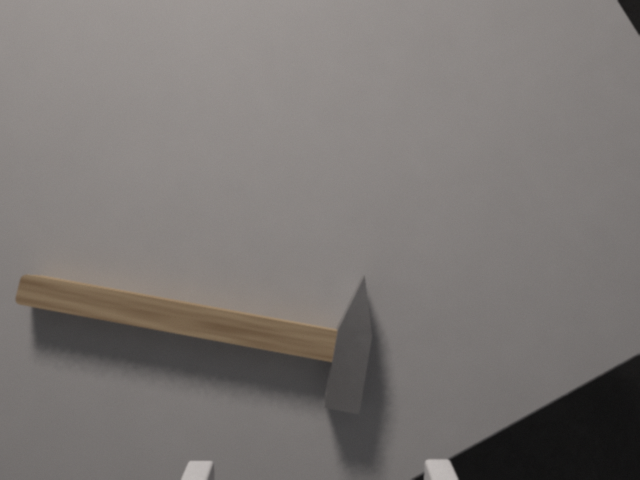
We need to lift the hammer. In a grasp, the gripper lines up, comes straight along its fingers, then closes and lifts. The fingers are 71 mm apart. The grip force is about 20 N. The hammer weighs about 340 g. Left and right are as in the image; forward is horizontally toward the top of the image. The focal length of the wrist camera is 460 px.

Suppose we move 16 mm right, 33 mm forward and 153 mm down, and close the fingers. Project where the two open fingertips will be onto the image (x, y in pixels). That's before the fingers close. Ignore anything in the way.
(290, 335) and (394, 335)

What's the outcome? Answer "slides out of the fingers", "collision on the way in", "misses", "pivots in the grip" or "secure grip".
collision on the way in

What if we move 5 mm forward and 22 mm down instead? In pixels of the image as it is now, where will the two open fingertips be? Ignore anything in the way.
(228, 440) and (410, 440)

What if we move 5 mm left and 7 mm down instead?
(207, 469) and (406, 468)
